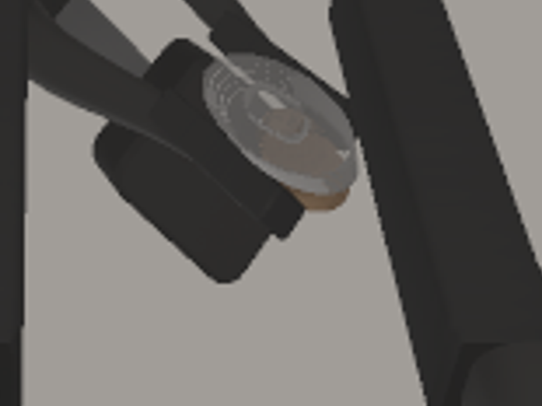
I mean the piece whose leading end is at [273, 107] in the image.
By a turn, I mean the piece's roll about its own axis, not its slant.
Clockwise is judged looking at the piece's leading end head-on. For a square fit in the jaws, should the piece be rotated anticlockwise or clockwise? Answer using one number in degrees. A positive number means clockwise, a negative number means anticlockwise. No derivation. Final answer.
11
